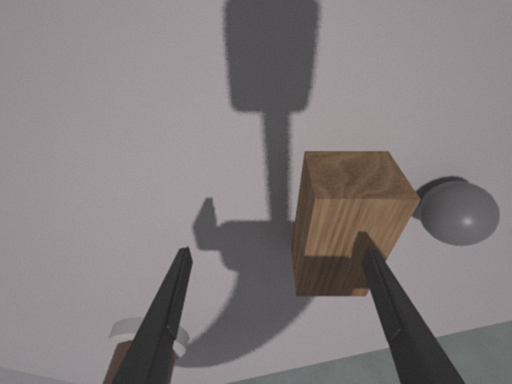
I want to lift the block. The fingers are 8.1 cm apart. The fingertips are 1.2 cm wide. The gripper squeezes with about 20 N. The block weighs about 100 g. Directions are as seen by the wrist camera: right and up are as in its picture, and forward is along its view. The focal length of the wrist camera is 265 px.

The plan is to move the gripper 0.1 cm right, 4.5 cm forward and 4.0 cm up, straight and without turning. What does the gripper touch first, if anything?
The block

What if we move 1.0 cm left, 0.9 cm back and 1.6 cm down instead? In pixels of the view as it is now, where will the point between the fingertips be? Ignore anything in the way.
(257, 297)

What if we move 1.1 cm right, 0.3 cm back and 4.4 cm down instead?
(302, 353)
